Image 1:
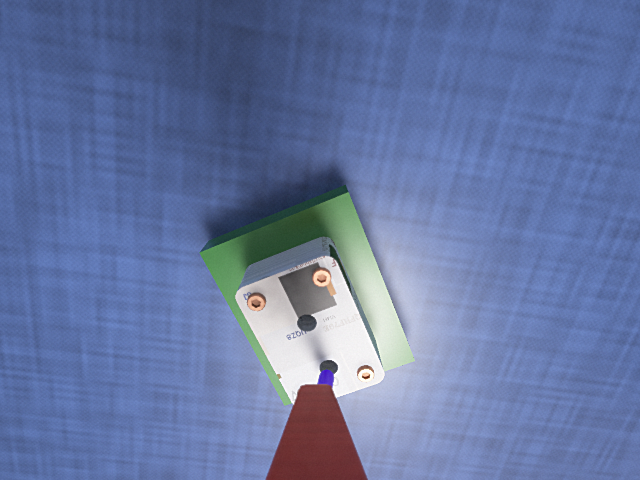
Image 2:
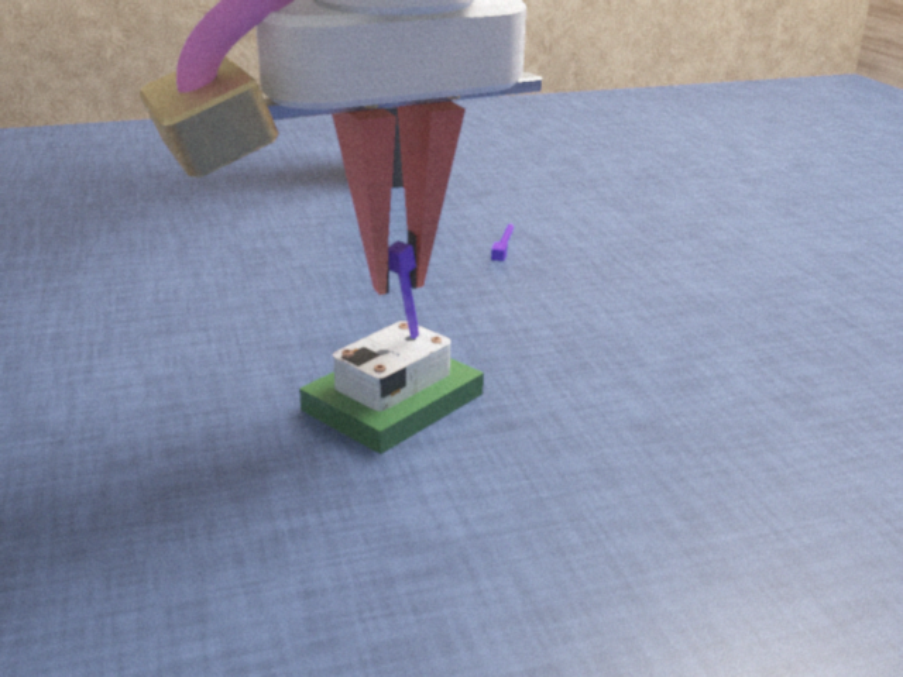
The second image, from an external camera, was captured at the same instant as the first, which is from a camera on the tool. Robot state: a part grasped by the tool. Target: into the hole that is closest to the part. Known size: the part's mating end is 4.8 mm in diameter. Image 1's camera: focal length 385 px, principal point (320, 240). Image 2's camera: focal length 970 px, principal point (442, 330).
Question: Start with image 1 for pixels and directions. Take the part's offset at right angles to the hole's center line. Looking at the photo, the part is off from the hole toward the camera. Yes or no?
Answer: No
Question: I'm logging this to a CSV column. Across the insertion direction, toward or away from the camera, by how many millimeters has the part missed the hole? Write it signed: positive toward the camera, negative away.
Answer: -2.2
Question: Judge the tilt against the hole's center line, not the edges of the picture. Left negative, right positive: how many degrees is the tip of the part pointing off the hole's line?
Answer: 7.2°
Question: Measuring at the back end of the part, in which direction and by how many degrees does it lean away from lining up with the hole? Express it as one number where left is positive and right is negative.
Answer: +7.2°
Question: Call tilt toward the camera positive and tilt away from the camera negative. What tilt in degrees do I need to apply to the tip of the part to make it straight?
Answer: +12.7°
